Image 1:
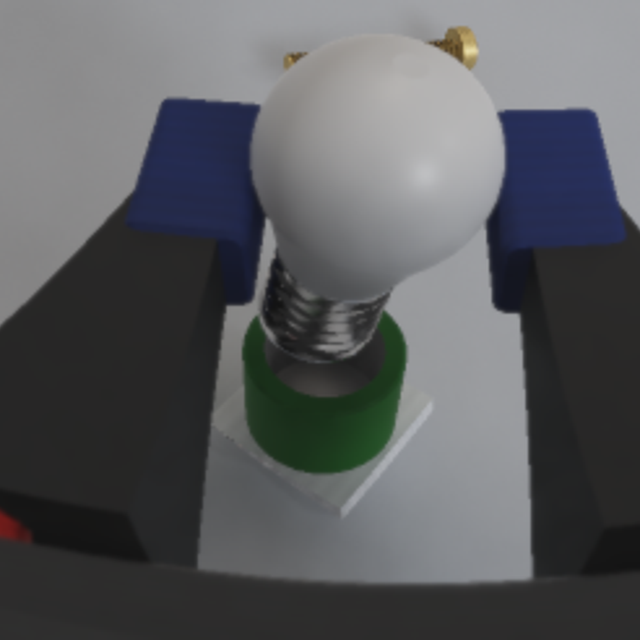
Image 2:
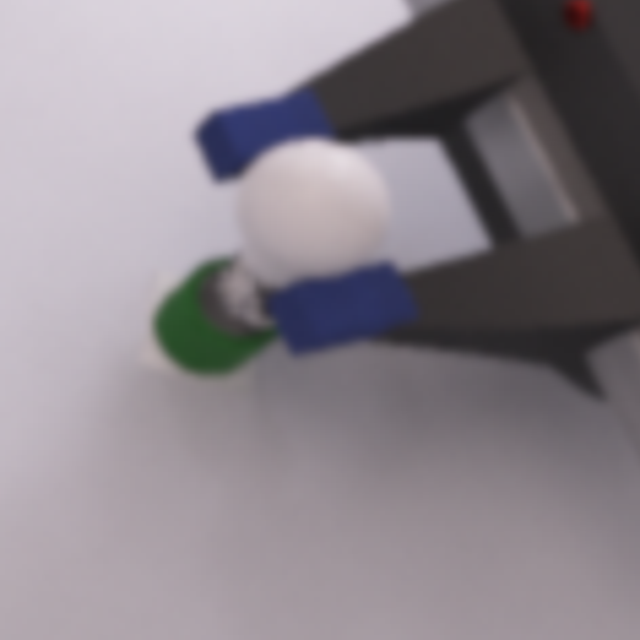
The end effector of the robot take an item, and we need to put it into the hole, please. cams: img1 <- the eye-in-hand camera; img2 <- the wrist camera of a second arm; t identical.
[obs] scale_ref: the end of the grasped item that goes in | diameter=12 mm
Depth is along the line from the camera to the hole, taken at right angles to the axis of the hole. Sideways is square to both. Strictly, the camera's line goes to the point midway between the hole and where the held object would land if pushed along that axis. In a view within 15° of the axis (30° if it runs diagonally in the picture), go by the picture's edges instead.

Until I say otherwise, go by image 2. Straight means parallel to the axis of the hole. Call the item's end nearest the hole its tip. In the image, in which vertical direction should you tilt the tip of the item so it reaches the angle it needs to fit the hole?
Up
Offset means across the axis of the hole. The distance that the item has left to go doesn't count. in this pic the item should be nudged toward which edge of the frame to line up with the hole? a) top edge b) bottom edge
a
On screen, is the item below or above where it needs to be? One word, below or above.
below
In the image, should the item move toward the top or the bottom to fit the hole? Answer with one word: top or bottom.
top
